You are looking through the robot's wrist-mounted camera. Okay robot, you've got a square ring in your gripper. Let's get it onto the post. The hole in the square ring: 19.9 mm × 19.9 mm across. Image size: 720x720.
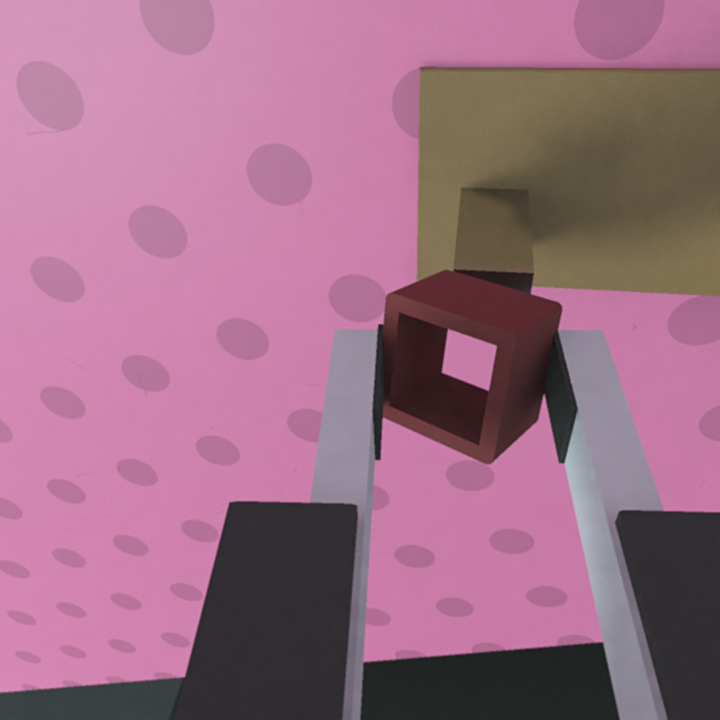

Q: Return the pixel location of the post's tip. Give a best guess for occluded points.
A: [490, 303]
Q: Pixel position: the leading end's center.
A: [490, 345]
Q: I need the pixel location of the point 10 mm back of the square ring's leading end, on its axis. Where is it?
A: [465, 361]
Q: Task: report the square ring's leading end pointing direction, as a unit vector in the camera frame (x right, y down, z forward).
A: [0.61, -0.32, 0.73]
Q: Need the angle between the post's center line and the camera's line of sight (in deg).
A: 36.5
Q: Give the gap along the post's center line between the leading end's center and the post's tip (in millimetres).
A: 9
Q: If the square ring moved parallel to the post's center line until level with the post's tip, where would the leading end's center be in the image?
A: [490, 316]
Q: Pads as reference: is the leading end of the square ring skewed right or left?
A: Right
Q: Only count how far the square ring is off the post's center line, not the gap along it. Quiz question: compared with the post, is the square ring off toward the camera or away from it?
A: Away from it
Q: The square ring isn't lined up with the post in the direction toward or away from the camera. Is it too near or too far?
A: Too far
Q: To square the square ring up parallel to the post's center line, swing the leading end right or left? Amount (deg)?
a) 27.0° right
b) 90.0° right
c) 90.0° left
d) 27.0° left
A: d
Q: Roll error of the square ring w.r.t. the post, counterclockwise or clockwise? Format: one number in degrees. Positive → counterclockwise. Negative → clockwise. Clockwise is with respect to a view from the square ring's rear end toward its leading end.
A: 0.0
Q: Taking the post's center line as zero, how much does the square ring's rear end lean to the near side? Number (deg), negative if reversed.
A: 20.0
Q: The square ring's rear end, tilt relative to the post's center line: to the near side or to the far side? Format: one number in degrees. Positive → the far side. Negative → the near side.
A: -20.0
